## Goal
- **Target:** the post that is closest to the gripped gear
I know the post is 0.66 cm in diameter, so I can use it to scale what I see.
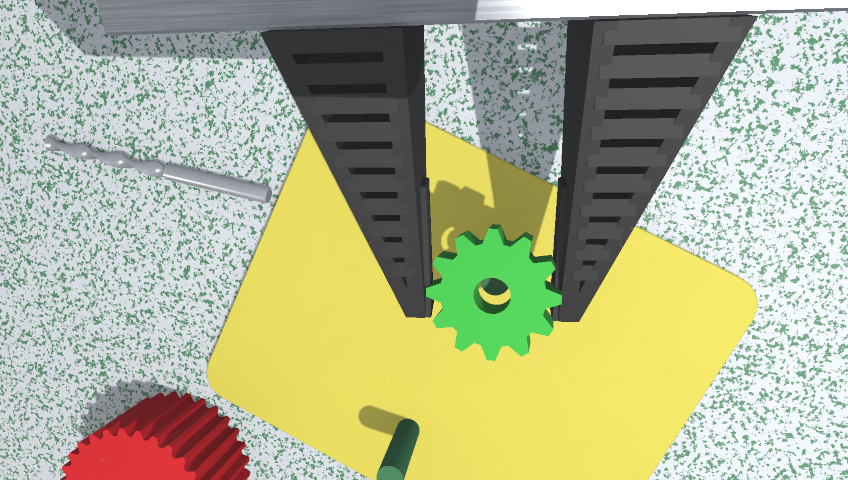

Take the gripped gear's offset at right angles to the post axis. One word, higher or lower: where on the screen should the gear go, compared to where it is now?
higher
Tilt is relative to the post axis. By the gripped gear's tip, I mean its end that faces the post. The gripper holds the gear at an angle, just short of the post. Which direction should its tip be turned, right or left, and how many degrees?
Left, 4.5 degrees
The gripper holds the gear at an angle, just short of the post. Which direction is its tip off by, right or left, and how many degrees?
Right, 4.5 degrees
